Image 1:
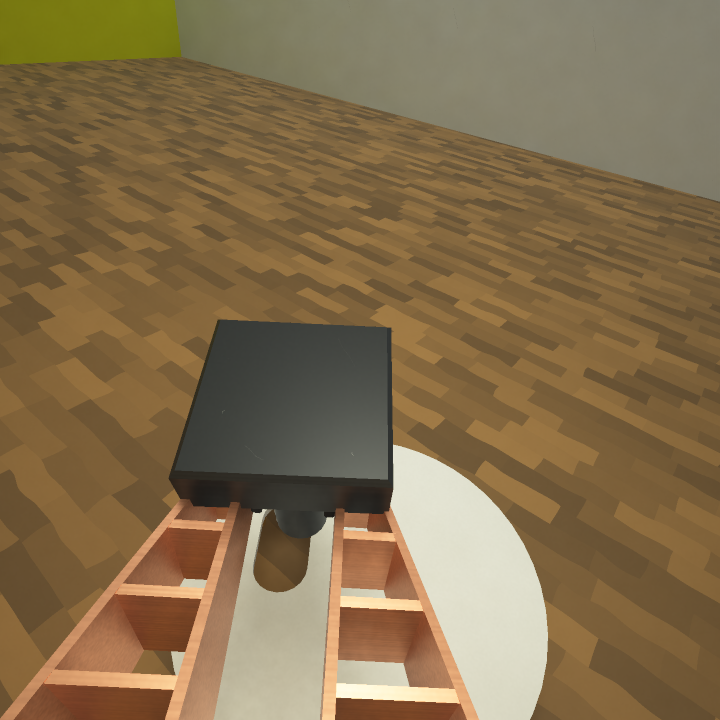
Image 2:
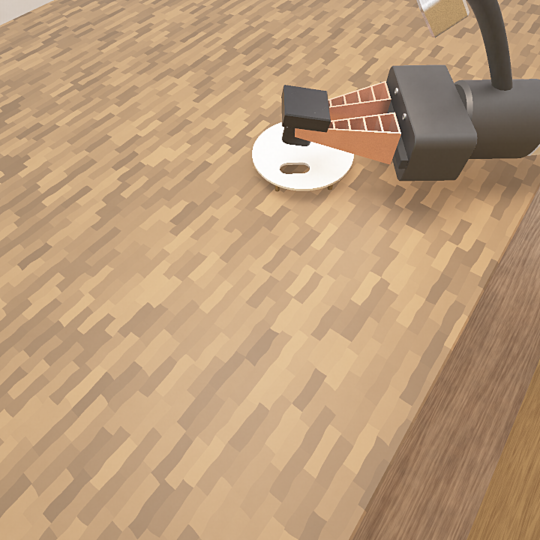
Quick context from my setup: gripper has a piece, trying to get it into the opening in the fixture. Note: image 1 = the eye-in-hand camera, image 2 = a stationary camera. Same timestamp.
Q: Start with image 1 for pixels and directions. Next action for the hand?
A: Tilt the piece's rear end 4 degrees right and 11 degrees away from the camera, pivoting on its tip. Shift the piece 5.7 mm left and 1.6 mm away from the camera. Then slide it straight in.
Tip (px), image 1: [305, 486]
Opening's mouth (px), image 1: [284, 542]
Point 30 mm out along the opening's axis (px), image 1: [282, 477]
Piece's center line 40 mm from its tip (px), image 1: [294, 392]
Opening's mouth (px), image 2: [294, 168]
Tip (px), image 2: [296, 140]
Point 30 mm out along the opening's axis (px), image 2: [295, 143]
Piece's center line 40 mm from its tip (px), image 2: [306, 102]
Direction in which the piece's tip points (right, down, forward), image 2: [-0.16, 0.48, 0.86]
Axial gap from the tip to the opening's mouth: 28.2 mm
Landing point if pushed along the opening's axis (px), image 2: [295, 163]
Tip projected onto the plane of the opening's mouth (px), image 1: [303, 546]
